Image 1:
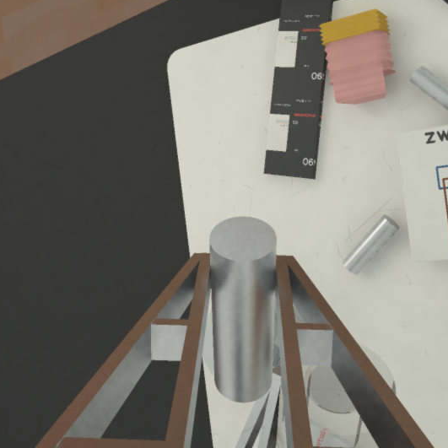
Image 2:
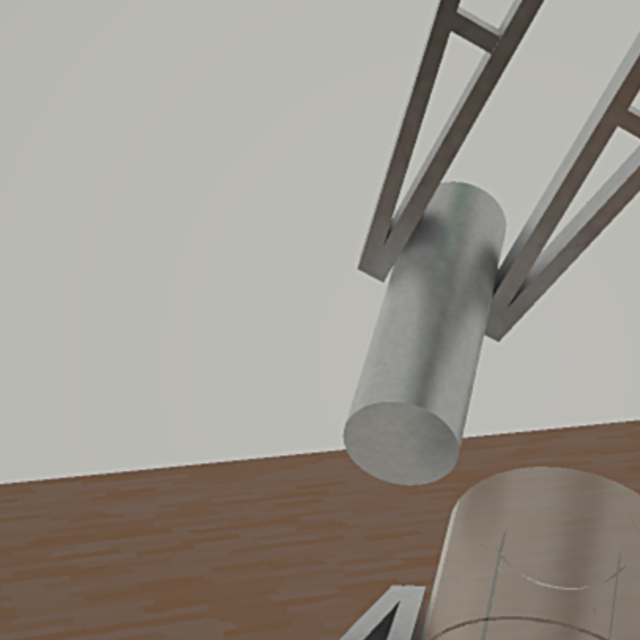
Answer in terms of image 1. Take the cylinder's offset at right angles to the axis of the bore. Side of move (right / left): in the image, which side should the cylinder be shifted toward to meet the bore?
Right
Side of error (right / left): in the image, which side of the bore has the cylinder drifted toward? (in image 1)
Left
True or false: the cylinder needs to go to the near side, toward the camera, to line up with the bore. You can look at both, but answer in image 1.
False
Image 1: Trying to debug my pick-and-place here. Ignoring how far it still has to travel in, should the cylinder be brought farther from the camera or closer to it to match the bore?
Farther
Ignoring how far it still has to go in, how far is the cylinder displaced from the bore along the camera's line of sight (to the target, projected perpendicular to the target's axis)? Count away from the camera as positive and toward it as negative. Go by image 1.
-3 mm
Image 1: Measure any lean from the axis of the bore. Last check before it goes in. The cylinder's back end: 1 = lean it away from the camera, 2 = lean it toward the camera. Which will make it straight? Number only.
2
